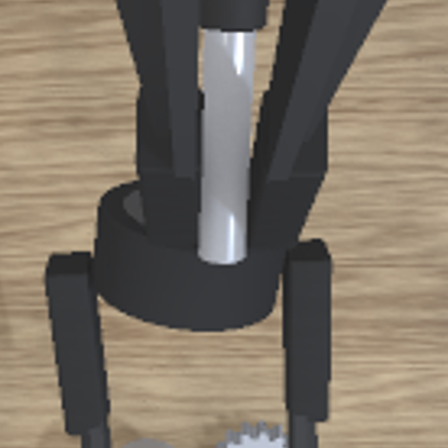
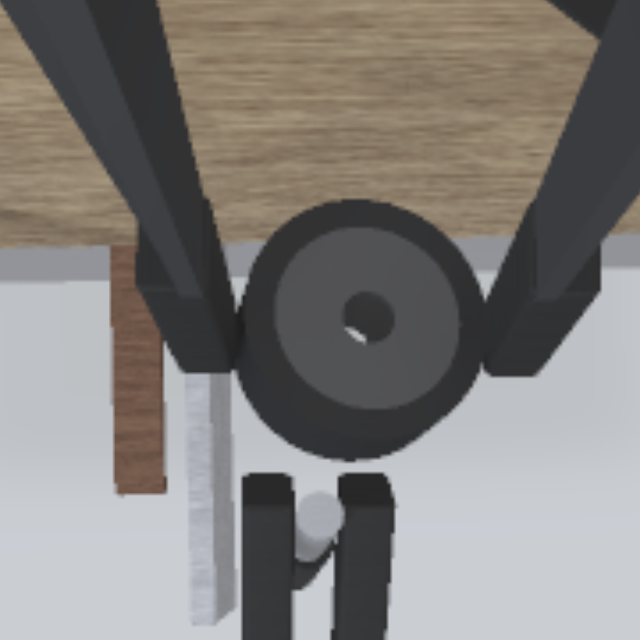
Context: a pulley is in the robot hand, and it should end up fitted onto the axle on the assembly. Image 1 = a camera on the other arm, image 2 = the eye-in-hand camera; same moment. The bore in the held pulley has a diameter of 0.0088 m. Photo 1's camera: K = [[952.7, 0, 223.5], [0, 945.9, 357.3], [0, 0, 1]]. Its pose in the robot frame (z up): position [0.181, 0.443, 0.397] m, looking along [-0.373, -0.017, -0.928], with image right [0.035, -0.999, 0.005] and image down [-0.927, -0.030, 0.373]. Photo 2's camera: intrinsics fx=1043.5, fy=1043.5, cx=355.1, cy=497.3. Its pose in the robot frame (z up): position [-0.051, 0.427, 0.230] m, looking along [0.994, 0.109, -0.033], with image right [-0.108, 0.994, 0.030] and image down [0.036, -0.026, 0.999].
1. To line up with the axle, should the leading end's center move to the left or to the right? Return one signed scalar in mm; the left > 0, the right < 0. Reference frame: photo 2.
+4.2
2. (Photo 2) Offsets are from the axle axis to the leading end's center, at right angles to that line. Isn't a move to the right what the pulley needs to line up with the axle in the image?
No
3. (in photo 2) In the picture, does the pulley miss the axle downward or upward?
It misses upward in the picture.
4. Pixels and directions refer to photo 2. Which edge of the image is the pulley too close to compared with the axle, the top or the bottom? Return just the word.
top
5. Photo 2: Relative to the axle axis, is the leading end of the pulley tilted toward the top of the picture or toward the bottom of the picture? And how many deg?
Down, 0.9 degrees
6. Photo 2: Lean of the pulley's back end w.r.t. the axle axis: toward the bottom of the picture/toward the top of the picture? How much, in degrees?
Up, 0.9 degrees
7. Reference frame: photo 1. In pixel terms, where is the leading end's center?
(195, 211)
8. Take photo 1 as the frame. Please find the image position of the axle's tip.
(221, 254)
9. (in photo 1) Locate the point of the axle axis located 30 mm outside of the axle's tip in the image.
(216, 393)
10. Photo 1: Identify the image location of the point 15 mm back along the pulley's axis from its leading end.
(186, 274)
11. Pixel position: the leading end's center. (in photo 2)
(345, 350)
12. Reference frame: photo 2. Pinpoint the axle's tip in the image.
(320, 515)
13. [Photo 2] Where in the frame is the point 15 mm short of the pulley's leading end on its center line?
(364, 323)
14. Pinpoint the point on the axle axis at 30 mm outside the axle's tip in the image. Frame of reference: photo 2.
(334, 486)
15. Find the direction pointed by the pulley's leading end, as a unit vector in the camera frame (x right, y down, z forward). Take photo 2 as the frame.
[-0.22, 0.17, 0.96]
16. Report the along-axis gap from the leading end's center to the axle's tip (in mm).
2.5 mm
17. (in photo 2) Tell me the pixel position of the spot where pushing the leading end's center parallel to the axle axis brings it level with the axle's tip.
(344, 354)
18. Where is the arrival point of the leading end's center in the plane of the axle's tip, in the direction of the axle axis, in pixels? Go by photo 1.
(195, 200)
